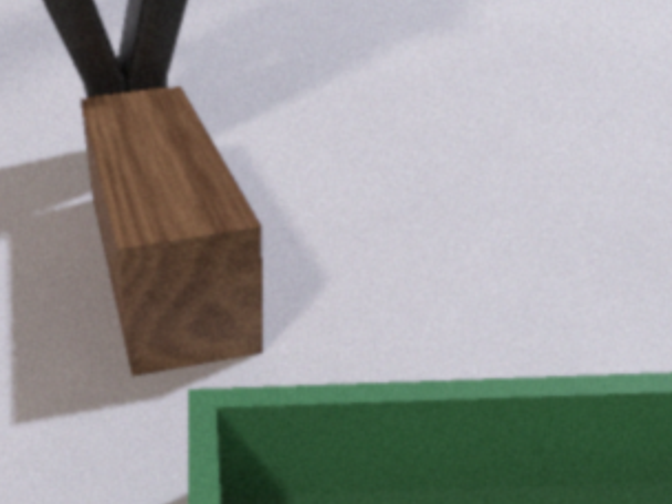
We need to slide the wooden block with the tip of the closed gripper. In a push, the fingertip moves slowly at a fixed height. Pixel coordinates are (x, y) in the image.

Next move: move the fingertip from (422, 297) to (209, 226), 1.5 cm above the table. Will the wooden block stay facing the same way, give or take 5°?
No
